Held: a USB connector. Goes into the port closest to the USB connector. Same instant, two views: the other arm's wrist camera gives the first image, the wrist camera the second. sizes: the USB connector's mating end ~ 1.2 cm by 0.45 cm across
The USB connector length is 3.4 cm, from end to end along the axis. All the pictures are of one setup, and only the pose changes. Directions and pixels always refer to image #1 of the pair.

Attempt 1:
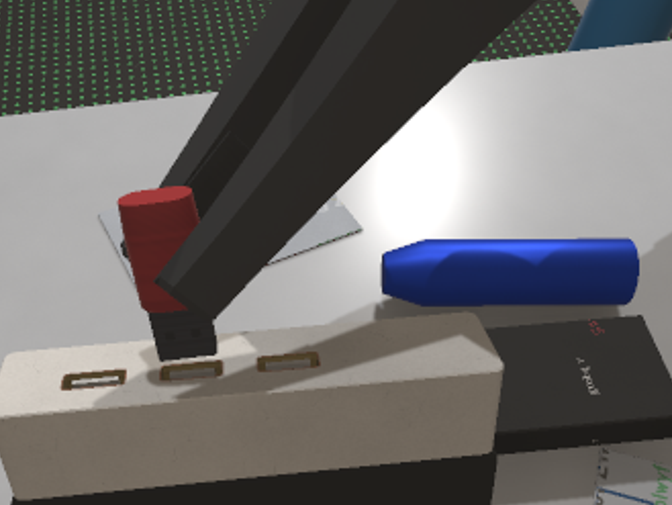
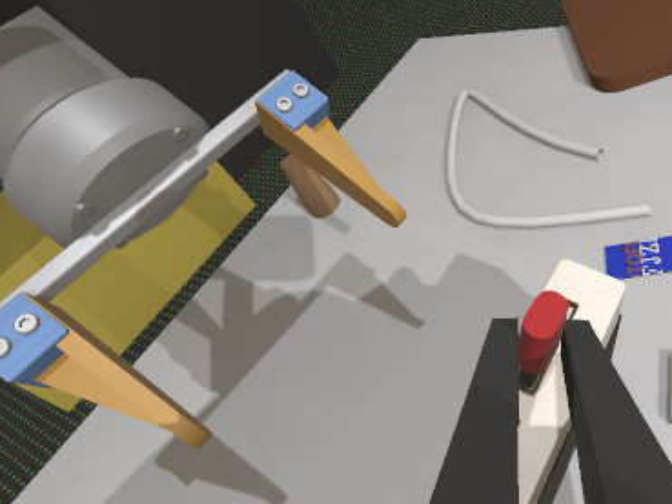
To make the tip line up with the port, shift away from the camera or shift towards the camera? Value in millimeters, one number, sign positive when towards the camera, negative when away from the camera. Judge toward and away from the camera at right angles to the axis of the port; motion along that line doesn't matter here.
0.0
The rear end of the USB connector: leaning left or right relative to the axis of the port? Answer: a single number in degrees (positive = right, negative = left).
-3
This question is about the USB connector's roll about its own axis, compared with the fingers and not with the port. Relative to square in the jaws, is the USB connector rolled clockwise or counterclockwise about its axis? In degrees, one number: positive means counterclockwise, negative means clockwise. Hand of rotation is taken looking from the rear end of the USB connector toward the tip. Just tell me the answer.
-29
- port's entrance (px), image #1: x=191, y=370
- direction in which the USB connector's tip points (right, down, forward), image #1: [0.11, 0.84, 0.54]
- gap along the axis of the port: 4.4 mm

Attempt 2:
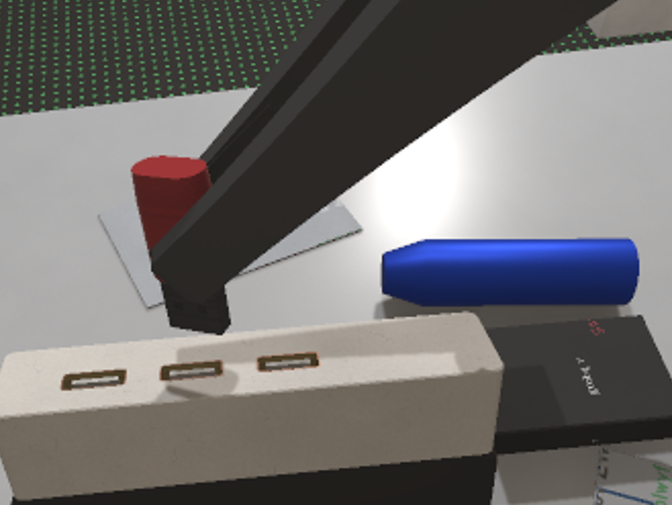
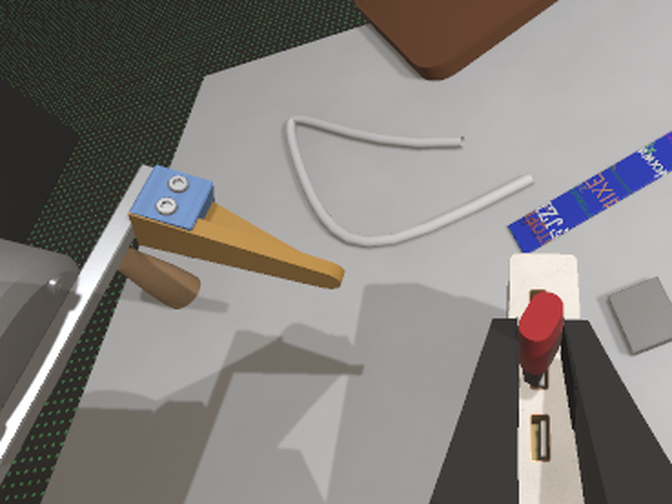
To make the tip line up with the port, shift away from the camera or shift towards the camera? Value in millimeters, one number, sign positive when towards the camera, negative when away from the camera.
-0.9
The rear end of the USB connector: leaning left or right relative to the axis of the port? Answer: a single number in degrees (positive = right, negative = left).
-3
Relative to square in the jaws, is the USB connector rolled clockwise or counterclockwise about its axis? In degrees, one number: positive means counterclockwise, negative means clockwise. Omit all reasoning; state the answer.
-29
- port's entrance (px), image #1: x=191, y=370
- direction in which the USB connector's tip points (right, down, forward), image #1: [0.08, 0.77, 0.63]
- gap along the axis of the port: 11.2 mm

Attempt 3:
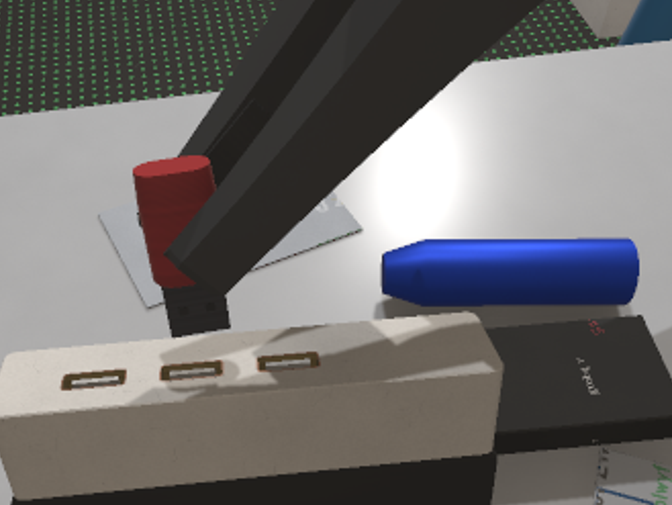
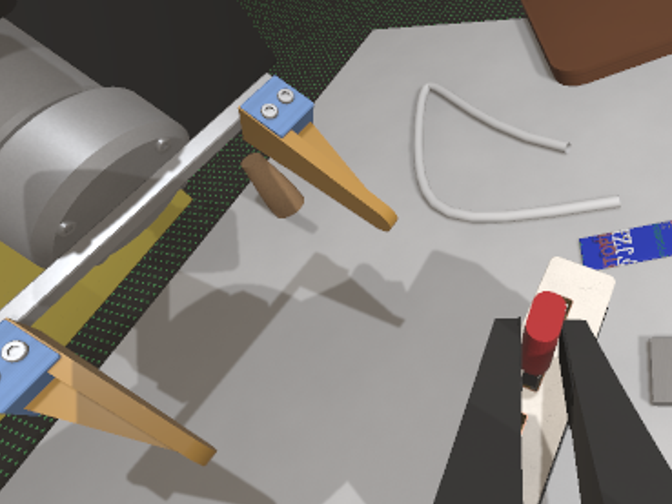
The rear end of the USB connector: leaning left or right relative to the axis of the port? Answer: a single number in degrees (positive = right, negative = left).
-2
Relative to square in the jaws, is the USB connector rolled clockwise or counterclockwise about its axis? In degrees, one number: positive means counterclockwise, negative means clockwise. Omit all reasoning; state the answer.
-17
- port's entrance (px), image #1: x=191, y=370
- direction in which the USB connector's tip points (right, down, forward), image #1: [0.08, 0.82, 0.57]
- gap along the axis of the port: 10.3 mm
